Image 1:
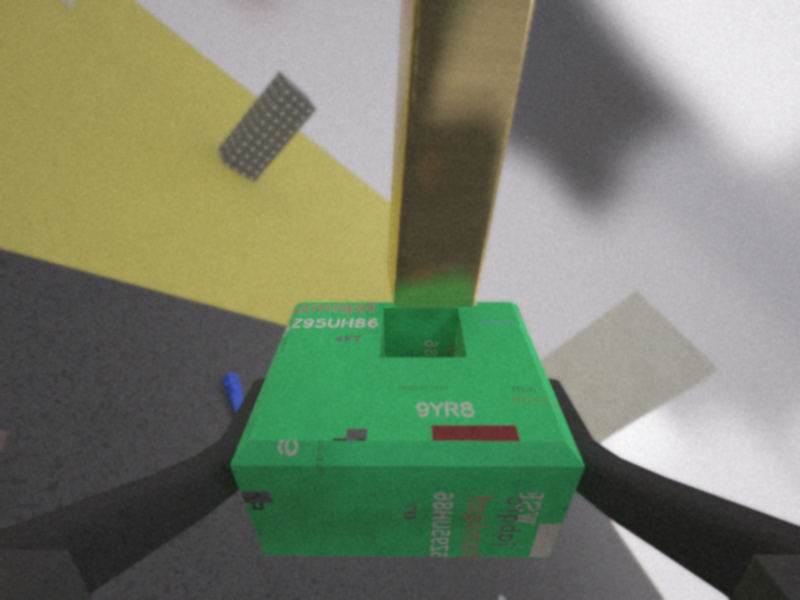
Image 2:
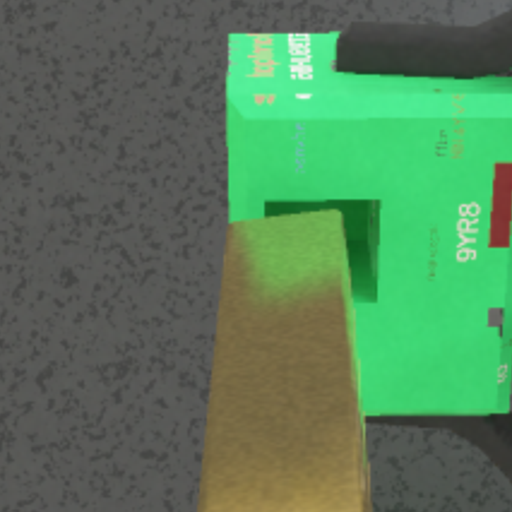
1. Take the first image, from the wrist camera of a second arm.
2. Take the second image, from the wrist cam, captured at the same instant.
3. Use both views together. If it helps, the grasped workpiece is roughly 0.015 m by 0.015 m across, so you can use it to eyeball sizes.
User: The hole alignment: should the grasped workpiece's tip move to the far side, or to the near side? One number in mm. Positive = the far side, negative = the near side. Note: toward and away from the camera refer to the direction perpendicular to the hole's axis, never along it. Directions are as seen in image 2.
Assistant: 1.6
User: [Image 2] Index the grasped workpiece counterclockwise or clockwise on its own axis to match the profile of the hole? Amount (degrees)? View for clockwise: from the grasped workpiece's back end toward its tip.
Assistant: Clockwise, 7°
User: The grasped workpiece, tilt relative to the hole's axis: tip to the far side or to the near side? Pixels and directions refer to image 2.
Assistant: Far side
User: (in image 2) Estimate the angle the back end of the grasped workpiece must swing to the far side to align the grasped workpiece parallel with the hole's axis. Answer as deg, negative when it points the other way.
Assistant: 4
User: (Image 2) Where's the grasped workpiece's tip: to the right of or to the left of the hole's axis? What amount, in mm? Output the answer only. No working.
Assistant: Left, 4.2 mm
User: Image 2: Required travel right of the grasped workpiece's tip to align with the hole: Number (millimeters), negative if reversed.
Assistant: 4.2
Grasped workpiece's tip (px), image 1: (428, 285)
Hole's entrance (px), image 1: (421, 330)
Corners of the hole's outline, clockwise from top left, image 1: (383, 308), (457, 307), (467, 357), (379, 357)
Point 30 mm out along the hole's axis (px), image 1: (425, 173)
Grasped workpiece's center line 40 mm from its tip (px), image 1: (457, 36)
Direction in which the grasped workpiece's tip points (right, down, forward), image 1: [-0.06, 0.85, 0.53]
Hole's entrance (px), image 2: (321, 252)
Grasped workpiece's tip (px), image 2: (291, 269)
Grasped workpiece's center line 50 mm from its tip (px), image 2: (291, 460)
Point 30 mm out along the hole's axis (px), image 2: (331, 365)
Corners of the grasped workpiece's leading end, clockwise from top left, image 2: (225, 222), (341, 208), (354, 314), (242, 327)
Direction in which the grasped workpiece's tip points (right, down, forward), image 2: [0.00, -0.44, 0.90]
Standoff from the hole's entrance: 7.5 mm
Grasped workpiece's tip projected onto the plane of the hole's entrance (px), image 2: (289, 244)
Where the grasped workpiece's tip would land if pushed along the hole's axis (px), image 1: (427, 317)
